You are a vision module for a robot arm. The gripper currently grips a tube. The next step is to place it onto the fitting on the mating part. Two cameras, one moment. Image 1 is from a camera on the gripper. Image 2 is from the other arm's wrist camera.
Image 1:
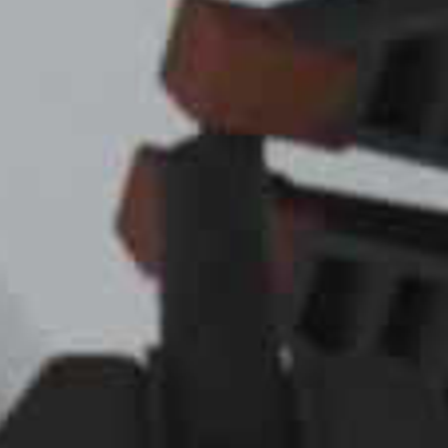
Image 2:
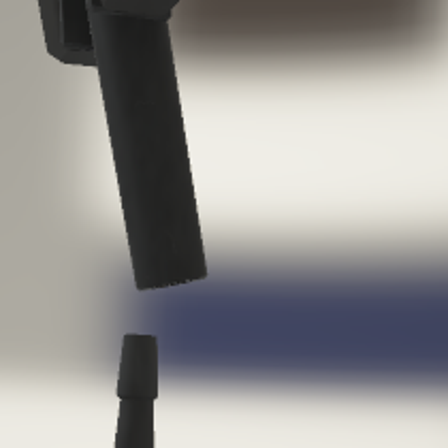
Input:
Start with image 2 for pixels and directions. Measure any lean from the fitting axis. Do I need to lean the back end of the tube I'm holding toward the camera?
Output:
No.

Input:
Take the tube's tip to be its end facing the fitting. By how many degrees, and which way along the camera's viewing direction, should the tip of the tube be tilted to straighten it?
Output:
5.7° toward the camera

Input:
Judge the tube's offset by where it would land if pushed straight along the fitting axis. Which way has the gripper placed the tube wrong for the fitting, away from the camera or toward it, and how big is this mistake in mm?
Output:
Away from the camera, 5.5 mm.

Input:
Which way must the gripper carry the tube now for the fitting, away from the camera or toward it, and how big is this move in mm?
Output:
Toward the camera, 5.5 mm.
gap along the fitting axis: 0.0062 m
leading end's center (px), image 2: [172, 284]
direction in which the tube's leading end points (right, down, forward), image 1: [0.00, -0.55, 0.84]
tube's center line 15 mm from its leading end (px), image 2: [148, 143]
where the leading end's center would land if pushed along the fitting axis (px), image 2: [169, 341]
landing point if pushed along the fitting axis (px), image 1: [204, 158]
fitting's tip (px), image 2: [140, 335]
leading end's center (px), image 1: [208, 179]
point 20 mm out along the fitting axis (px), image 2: [151, 138]
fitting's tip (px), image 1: [253, 222]
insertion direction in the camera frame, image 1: [0.00, -0.32, 0.95]

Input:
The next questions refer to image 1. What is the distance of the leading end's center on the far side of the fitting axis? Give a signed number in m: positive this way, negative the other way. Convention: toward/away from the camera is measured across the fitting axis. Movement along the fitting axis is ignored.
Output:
-0.0058

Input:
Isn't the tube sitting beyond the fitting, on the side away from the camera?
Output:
No
